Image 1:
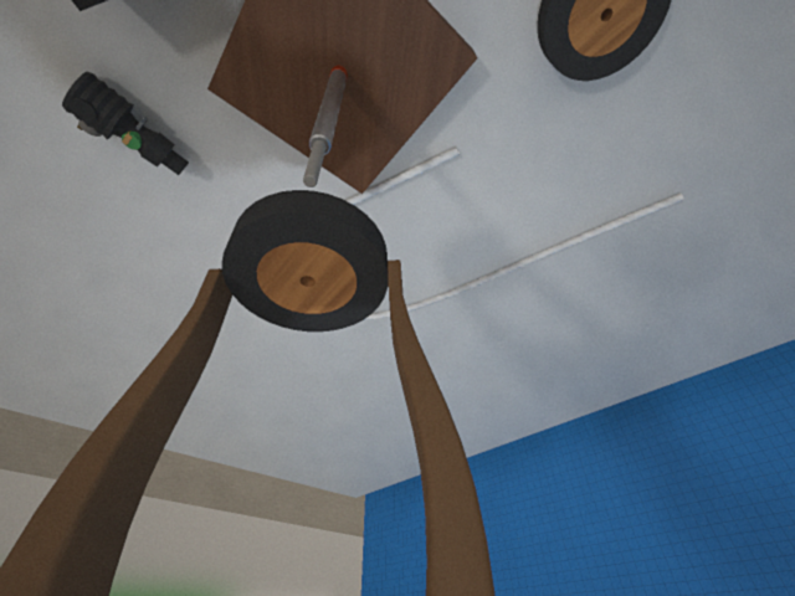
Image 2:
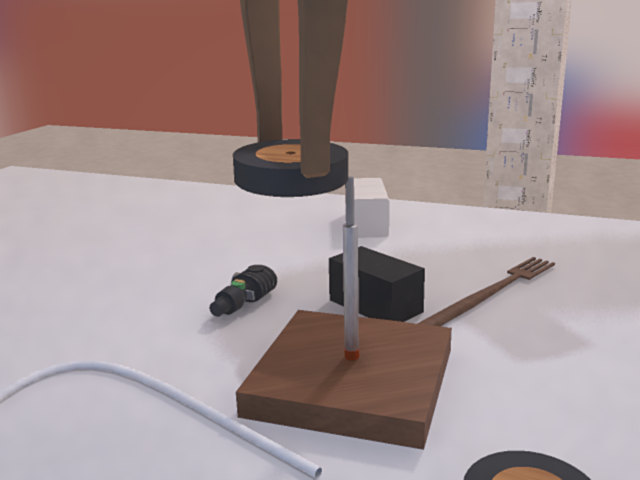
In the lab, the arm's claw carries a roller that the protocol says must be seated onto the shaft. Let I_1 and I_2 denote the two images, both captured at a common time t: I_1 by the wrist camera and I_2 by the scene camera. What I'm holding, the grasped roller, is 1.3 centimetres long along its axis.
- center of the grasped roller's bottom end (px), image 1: (312, 256)
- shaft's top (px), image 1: (309, 181)
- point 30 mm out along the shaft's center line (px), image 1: (293, 242)
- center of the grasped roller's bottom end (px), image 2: (291, 179)
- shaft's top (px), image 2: (349, 177)
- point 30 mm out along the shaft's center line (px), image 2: (348, 116)
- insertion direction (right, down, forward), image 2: [0.03, 0.93, 0.36]
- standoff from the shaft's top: 1.5 mm
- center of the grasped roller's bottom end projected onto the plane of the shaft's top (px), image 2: (291, 182)
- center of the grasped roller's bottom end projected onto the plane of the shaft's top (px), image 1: (312, 253)

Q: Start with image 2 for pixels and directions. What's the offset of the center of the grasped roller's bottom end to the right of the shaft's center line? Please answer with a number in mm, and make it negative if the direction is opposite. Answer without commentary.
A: -28.5

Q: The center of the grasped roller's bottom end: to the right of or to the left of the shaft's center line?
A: left

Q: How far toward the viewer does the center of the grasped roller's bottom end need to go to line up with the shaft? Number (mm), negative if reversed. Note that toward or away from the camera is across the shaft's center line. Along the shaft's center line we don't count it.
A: -7.1

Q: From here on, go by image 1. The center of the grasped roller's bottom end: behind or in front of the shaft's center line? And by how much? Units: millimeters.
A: 28.7 mm behind
